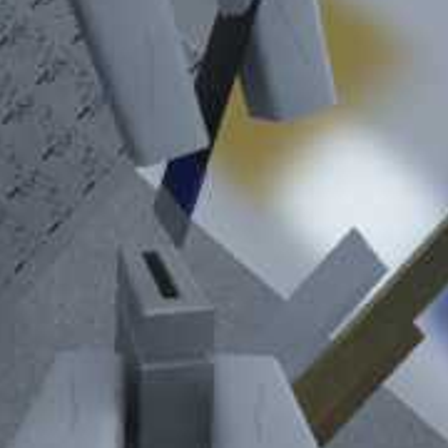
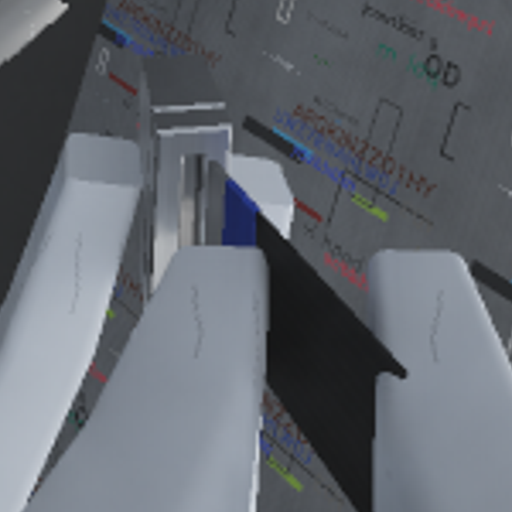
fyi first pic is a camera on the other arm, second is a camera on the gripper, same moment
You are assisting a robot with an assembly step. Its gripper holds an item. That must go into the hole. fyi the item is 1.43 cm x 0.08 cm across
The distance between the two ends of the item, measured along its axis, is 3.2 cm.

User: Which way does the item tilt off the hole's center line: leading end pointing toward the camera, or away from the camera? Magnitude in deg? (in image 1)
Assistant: 1° toward

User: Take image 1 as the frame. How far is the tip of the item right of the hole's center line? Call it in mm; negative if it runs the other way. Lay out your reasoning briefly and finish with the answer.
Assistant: Leading end at (165, 226), hole at (160, 272)
Gap along the axis ≈ 4.9 mm
Pushed straight in, it lands at (164, 264)
Its miss has a component of 4.5 px right
Scale that way ≈ 7.7 px/mm
Offset = 4.5 / 7.7 = 0.6 mm
=> +0.6

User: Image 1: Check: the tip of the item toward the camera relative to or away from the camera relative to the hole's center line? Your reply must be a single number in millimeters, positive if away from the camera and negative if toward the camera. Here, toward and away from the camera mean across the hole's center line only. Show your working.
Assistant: Image 1: leading end at (165, 226), hole at (160, 272)
Image 2: leading end at (208, 226), hole at (189, 227)
Let g be the gap along the axis, d the offset away from image 1's camera, and s the offset to the right in image 1
s ≈ 0.6 mm
In image 1 it looks 5.6 mm out along the axis: 0.94 g + 0.35 d = 5.6
In image 2 it looks 0.5 mm out along the axis: 0.51 g - 0.77 d + 0.39 s = 0.5
Solving: g = 4.9 mm, d = 2.9 mm
=> +2.9

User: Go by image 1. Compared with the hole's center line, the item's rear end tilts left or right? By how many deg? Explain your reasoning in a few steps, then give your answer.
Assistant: Leading end at (165, 226)
20 mm back along its center line: (212, 83)
If it were straight, that would be at (168, 75)
The difference has a component of 43.9 px right
At about 7.5 px/mm, that's 43.9 / 7.5 = 5.9 mm
Its rear end leans asin(5.9 / 20) = 17° that way, so its leading end points left
=> 17° right

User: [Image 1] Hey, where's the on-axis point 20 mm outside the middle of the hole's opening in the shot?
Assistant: (163, 114)

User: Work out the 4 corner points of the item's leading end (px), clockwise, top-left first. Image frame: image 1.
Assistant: (152, 208), (157, 209), (181, 248), (175, 247)

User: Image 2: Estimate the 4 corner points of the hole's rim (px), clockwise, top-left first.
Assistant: (184, 157), (202, 156), (195, 295), (176, 298)

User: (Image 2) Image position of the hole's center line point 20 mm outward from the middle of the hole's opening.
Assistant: (218, 353)

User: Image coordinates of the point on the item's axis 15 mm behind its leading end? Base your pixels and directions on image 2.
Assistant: (280, 317)

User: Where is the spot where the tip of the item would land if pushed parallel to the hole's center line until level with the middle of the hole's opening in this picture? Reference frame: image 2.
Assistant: (201, 202)

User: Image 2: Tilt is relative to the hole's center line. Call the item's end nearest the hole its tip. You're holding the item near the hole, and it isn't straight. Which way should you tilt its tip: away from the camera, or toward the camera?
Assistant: away

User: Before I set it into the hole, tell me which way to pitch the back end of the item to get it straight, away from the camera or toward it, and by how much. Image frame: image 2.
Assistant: Toward the camera by 8°
